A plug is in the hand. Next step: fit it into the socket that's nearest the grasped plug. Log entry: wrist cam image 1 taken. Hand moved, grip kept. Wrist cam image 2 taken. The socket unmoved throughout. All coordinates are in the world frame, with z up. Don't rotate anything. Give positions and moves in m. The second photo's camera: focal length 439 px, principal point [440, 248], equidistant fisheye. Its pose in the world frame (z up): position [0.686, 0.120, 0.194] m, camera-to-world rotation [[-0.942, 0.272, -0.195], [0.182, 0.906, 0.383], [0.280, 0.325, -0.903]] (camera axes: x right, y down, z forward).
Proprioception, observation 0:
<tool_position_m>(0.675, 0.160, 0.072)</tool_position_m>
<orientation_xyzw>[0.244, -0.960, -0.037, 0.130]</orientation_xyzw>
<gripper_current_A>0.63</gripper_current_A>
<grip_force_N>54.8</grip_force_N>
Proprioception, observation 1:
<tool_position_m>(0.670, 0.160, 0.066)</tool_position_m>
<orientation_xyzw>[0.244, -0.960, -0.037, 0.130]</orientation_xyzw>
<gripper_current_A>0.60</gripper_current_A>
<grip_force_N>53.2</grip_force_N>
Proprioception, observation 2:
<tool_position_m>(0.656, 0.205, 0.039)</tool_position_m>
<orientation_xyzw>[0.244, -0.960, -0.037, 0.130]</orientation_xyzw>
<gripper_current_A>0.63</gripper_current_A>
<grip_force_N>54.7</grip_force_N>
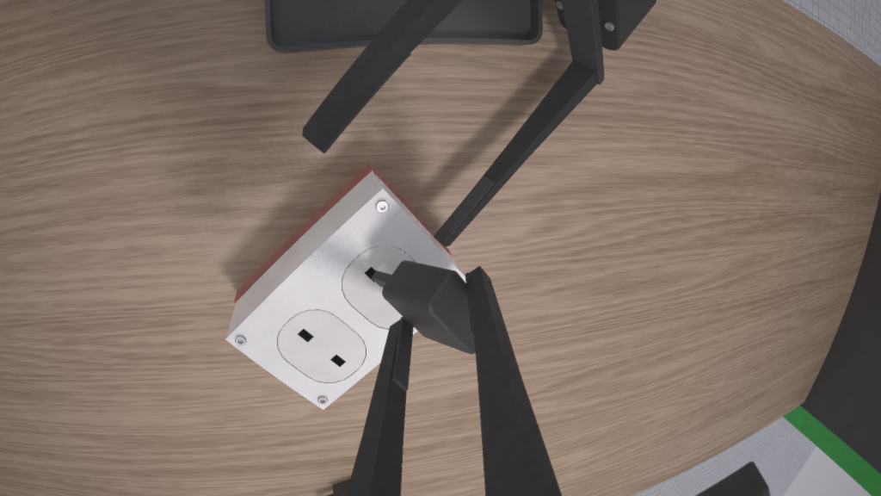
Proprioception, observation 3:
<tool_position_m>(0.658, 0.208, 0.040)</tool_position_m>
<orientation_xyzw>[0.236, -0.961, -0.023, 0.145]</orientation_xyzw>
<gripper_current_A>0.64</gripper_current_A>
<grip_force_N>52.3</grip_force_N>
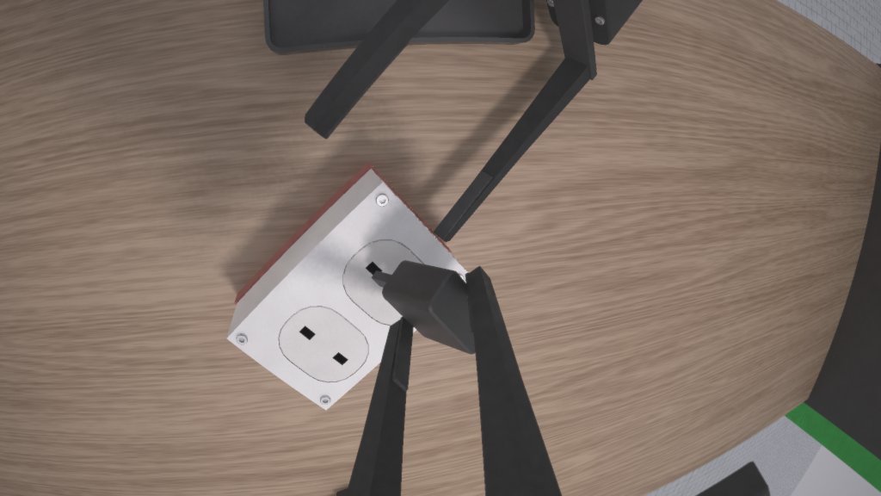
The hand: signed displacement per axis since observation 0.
(-0.017, 0.048, -0.032)

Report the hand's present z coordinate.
0.040
